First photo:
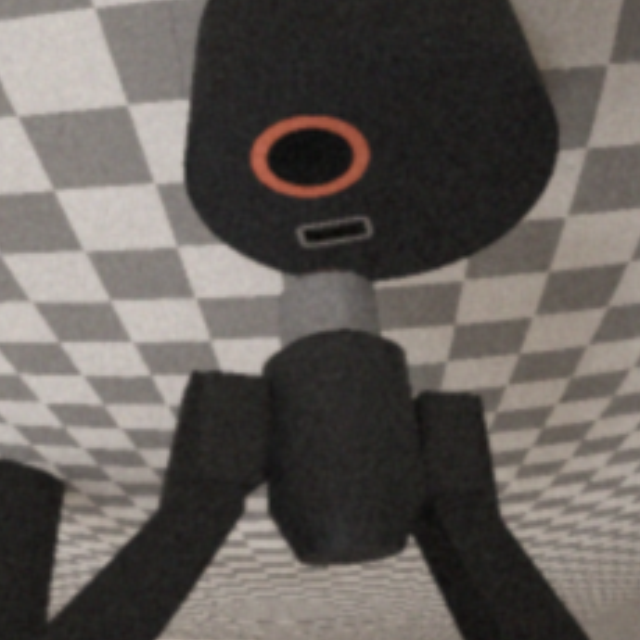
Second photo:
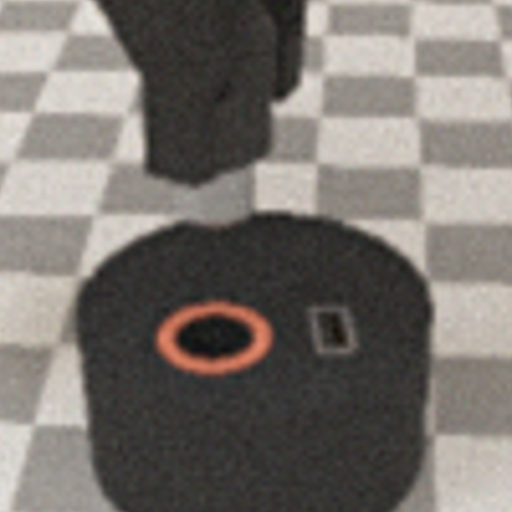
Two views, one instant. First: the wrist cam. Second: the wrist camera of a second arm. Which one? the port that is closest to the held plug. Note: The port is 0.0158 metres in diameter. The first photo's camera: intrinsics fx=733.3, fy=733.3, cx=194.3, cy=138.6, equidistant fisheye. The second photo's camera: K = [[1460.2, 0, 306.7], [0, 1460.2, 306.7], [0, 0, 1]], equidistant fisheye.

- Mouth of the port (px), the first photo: (310, 158)
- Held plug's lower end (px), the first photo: (325, 286)
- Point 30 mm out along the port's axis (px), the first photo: (316, 304)
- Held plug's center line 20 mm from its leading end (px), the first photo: (337, 405)
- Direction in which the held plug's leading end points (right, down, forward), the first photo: [0.00, -0.72, 0.69]
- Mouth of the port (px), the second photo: (214, 337)
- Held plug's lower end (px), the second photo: (214, 214)
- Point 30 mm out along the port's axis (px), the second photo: (208, 200)
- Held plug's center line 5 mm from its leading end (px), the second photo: (214, 189)
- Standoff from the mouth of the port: 26.3 mm
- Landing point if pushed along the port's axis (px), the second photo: (219, 332)
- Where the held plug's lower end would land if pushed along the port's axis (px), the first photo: (318, 160)
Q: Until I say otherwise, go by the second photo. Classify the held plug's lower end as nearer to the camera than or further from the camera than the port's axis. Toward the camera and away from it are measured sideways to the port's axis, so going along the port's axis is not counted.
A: Further
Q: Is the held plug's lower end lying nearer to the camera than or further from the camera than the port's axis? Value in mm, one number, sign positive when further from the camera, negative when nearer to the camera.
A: 1.4
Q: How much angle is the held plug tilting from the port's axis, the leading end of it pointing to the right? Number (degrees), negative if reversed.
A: -1
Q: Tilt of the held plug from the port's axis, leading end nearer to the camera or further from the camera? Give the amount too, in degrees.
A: 3 degrees nearer
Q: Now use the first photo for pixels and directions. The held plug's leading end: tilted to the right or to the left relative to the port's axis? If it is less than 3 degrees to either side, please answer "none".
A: Left
